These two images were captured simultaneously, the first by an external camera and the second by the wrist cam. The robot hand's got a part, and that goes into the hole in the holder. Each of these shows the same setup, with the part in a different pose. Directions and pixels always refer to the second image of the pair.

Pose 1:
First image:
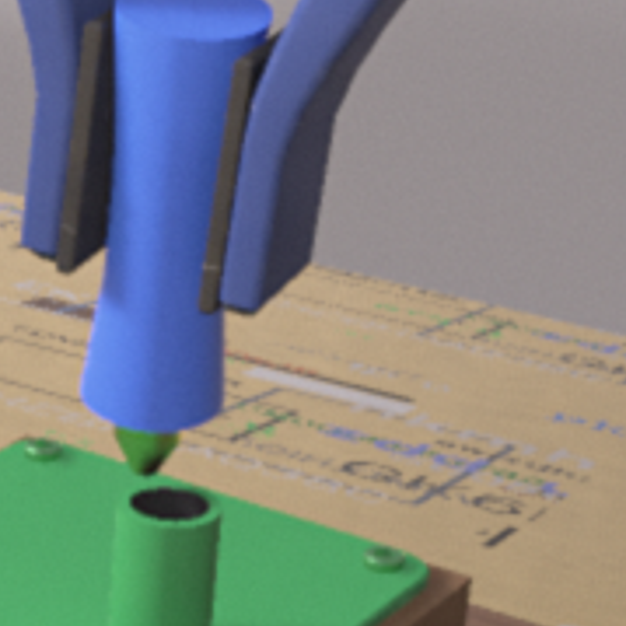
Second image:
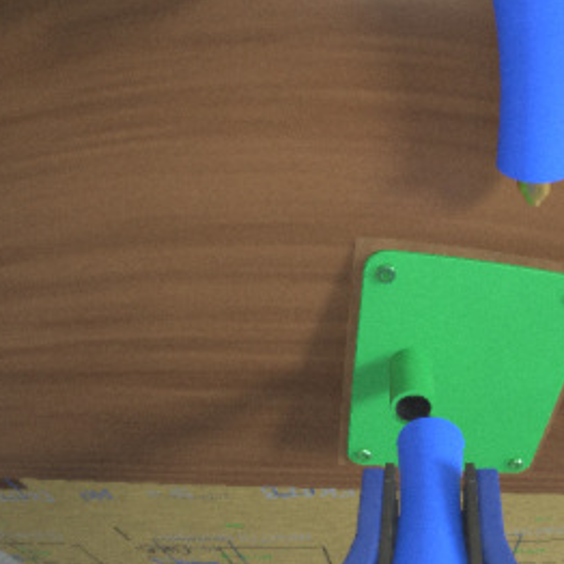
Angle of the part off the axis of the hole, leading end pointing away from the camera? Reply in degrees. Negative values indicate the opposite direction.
7
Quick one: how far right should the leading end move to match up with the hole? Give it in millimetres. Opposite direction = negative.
-3.8
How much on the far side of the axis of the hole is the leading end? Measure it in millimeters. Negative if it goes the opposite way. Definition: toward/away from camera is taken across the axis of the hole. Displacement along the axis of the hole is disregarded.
1.9

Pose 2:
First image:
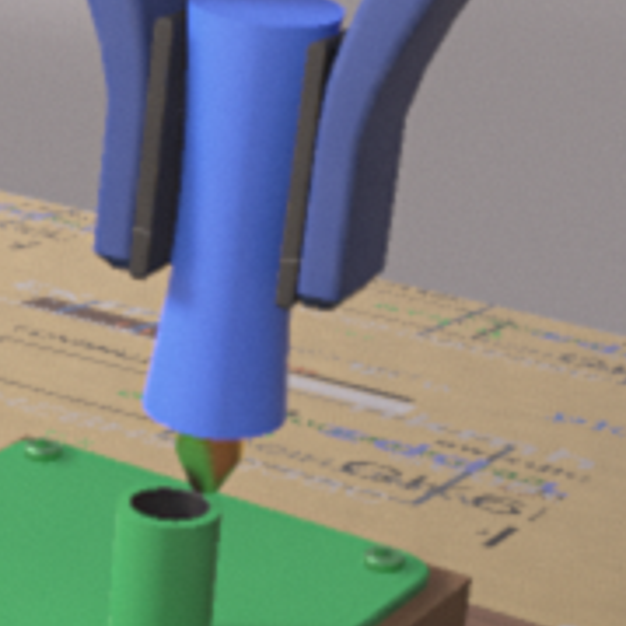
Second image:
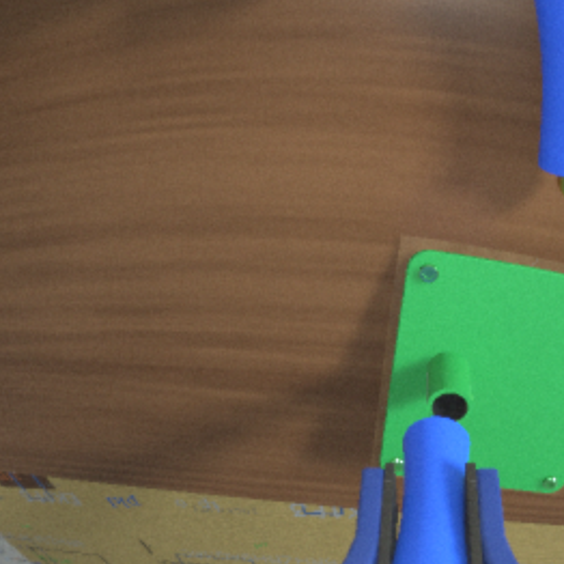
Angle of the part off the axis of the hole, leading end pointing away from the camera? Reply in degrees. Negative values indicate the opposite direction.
0
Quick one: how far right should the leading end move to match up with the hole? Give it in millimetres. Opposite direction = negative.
3.1
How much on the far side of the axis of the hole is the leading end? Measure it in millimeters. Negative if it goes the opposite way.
2.1

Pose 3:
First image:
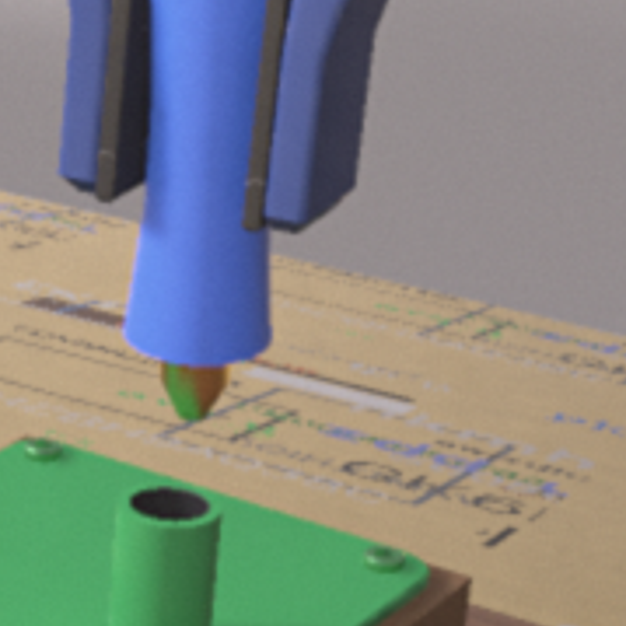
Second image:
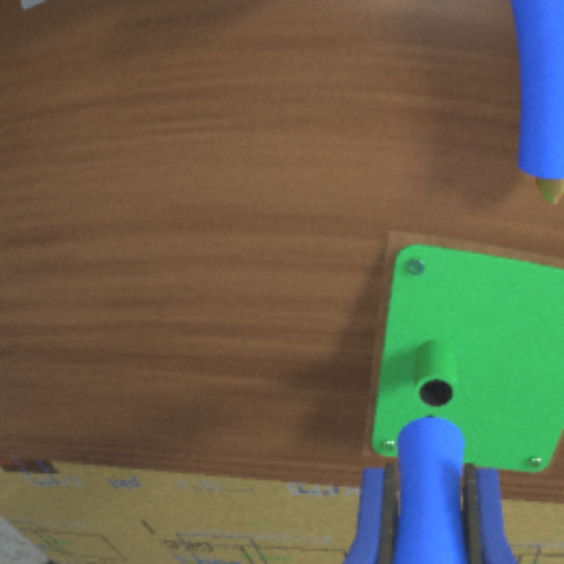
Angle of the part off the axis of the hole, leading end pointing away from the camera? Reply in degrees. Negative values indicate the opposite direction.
3
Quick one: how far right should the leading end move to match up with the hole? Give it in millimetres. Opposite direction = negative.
1.7
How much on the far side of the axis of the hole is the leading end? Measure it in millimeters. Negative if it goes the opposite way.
0.2

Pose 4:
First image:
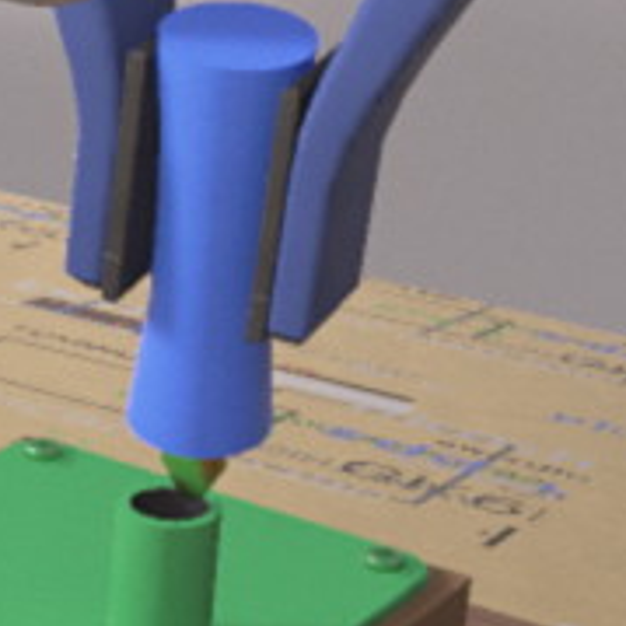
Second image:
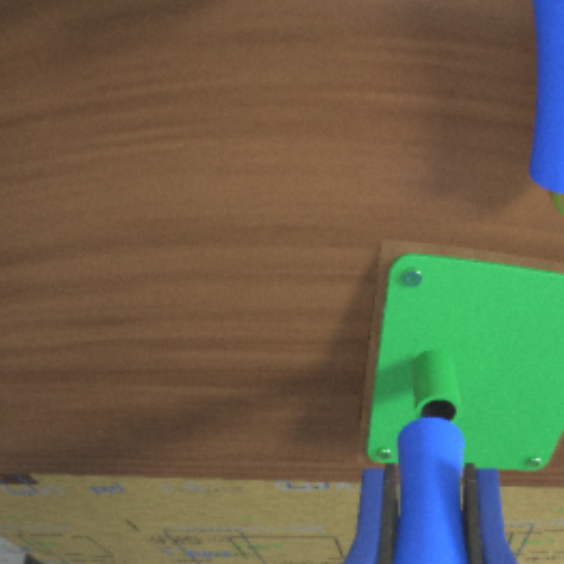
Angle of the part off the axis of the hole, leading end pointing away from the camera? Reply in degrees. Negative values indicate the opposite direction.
9
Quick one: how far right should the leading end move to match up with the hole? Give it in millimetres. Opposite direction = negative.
2.2
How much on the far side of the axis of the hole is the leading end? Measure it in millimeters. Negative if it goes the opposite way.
0.5

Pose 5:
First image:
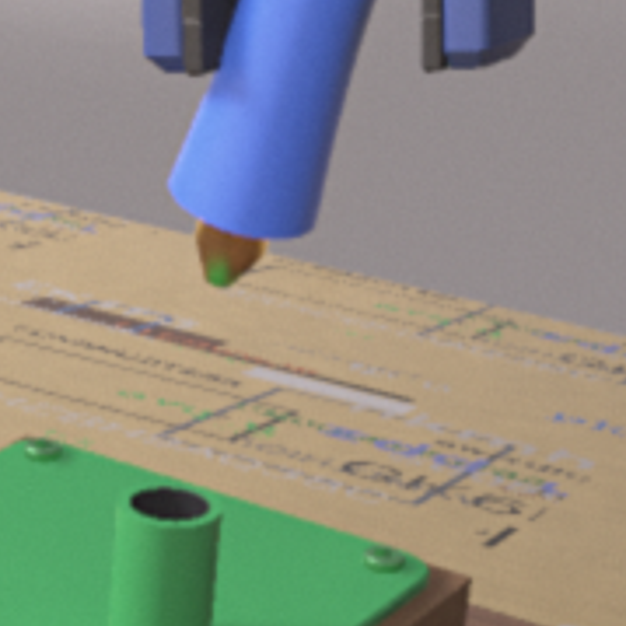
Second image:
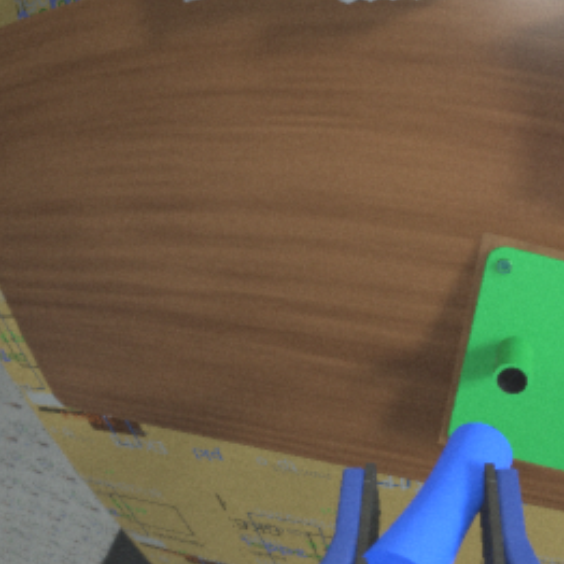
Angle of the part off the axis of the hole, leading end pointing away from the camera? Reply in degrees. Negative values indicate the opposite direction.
3
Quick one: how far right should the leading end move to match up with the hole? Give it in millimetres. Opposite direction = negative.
3.6
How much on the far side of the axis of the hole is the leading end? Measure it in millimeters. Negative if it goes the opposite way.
-0.3
